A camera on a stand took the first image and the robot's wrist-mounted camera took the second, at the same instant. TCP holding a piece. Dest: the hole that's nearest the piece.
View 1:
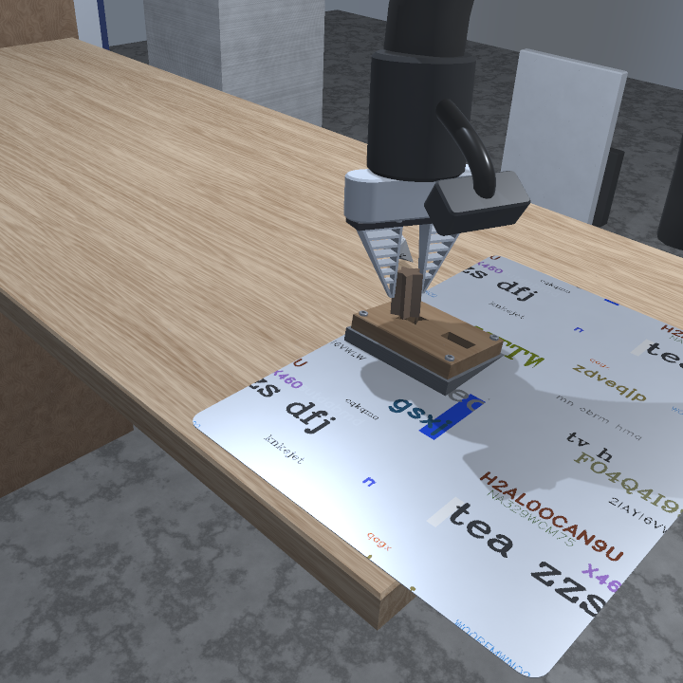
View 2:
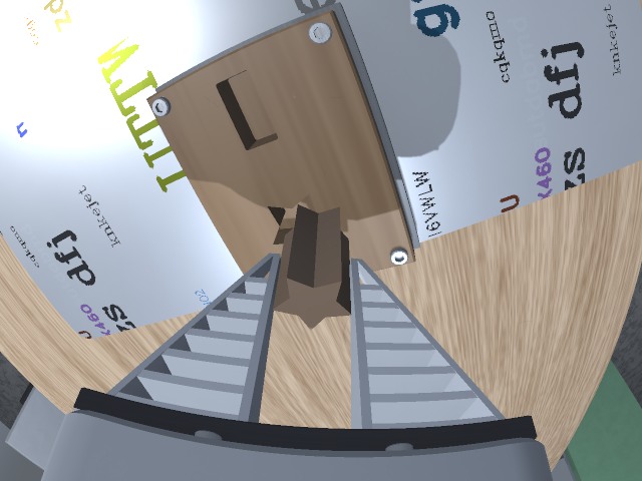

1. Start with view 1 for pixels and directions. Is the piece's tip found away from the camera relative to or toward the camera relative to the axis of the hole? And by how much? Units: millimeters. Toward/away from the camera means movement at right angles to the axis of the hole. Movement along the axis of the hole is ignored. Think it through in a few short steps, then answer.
View 1: tip at (405, 313), hole at (410, 316)
View 2: tip at (317, 228), hole at (300, 226)
Let g be the gap along the axis, d the offset away from view 1's camera, and s the offset to the right in view 1
s ≈ -4.2 mm
In view 1 it looks 1.5 mm out along the axis: 0.91 g + 0.41 d = 1.5
In view 2 it looks -1.1 mm out along the axis: 0.55 g + 0.79 d - 0.27 s = -1.1
Solving: g = 4.3 mm, d = -5.8 mm
=> Toward, 5.8 mm

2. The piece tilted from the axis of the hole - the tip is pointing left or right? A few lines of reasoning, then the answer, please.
Tip at (405, 313)
30 mm back along its center line: (408, 277)
If it were straight, that would be at (412, 278)
The difference has a component of 4.6 px left
At about 1.33 px/mm, that's 4.6 / 1.33 = 3.5 mm
Its back end leans asin(3.5 / 30) = 7° that way, so its tip points right
=> Right

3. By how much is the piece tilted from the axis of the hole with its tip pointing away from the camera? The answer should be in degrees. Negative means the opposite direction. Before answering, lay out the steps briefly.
If it were straight, the piece would be seen about 66° from end-on
It's seen about 67° from end-on
Its back end leans 67 - 66 = 1° away from the camera, so its tip points toward the camera
=> -1

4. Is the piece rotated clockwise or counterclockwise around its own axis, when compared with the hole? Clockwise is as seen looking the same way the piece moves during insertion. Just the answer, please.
Clockwise

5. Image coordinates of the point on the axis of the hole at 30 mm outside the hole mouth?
(417, 281)

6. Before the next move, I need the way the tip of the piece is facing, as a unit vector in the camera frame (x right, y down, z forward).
[-0.03, 0.90, 0.44]

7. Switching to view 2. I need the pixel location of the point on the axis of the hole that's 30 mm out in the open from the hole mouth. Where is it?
(283, 280)

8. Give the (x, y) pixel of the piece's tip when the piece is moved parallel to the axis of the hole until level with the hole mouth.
(318, 222)

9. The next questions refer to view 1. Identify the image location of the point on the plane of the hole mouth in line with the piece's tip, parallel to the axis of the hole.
(404, 318)
